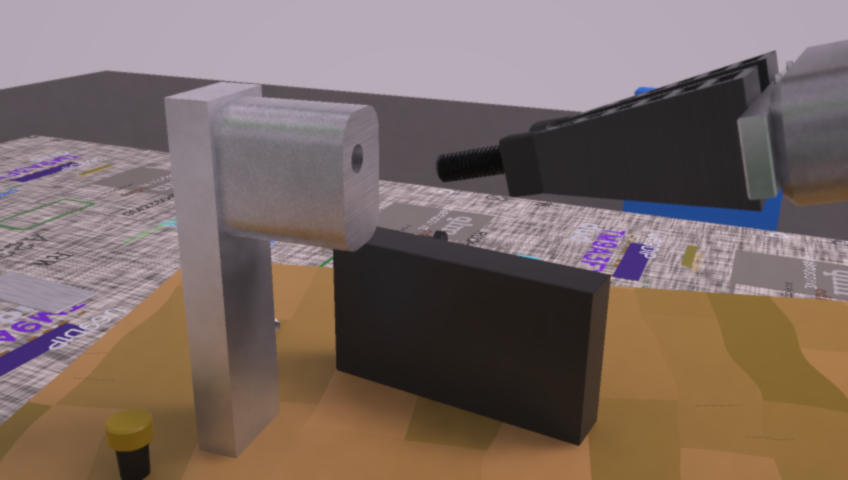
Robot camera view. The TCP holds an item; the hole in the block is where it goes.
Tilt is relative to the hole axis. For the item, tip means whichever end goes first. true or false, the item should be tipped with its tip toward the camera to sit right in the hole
true
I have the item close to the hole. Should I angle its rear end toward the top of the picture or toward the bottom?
Bottom
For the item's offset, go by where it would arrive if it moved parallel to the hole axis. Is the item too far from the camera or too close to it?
Too close to the camera, by 10.4 mm.
